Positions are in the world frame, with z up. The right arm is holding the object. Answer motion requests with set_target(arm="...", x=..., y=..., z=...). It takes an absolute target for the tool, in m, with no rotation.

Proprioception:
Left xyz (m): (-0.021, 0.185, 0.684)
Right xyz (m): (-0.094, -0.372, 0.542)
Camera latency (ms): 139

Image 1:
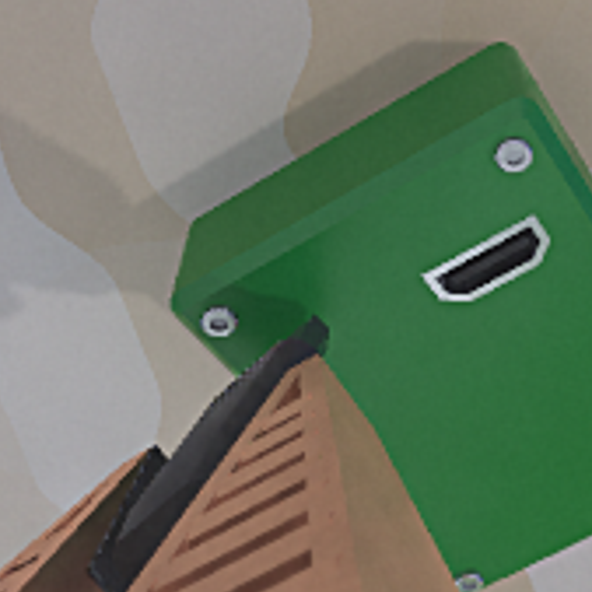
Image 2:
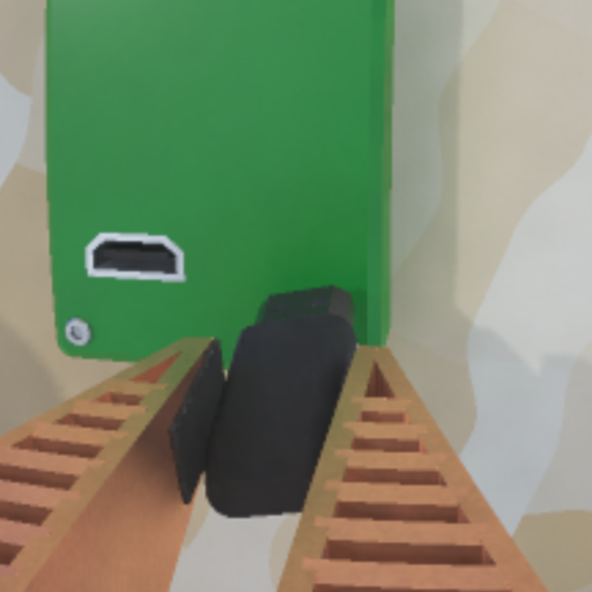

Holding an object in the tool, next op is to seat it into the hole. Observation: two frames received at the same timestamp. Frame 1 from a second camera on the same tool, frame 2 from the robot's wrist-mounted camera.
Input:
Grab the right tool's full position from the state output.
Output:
(-0.094, -0.372, 0.542)
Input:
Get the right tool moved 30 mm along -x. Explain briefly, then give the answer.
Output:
Now at (-0.094, -0.372, 0.542)
Move by (-0.030, 0.000, 0.000)
x: -0.094 - 0.030 = -0.124
y: -0.372 + 0.000 = -0.372
z: 0.542 + 0.000 = 0.542
Final answer: set_target(arm="right", x=-0.124, y=-0.372, z=0.542)
